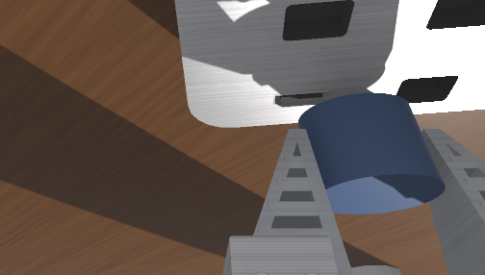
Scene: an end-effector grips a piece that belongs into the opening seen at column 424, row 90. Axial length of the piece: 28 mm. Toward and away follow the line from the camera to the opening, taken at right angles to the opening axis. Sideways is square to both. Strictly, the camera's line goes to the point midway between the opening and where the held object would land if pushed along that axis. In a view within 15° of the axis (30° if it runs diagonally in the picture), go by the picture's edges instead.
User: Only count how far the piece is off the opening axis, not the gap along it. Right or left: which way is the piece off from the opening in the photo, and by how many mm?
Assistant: Left, 18.2 mm

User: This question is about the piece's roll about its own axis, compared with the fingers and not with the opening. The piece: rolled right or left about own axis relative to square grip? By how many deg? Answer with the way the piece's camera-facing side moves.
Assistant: Left, 12 degrees

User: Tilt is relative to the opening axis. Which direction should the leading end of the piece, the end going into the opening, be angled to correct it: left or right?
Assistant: left

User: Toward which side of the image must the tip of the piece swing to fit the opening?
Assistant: Left

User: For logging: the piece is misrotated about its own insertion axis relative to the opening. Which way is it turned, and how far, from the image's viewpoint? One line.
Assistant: counterclockwise 7 degrees

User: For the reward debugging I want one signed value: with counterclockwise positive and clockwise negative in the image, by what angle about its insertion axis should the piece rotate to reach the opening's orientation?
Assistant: -7°

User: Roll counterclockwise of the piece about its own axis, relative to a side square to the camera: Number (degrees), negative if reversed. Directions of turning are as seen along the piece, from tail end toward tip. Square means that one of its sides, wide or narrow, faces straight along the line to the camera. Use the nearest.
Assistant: -13

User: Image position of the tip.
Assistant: (346, 95)

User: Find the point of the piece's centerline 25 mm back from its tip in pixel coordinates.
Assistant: (374, 184)

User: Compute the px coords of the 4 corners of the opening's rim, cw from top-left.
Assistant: (402, 79), (460, 75), (445, 100), (391, 104)

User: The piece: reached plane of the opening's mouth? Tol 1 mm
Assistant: Yes

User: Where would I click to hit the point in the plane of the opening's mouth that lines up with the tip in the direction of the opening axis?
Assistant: (345, 92)

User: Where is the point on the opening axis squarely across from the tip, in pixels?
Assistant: (425, 92)
